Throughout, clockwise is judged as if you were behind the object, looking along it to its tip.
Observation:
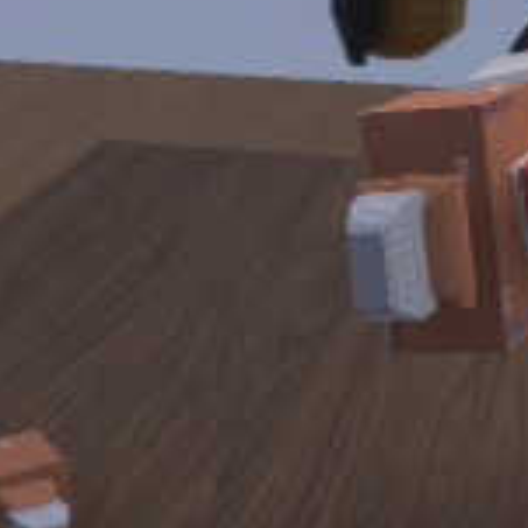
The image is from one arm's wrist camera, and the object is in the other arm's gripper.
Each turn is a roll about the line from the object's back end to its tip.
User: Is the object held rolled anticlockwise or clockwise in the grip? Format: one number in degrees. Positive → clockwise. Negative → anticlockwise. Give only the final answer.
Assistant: -5
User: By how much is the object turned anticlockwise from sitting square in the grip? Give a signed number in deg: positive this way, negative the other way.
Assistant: +5
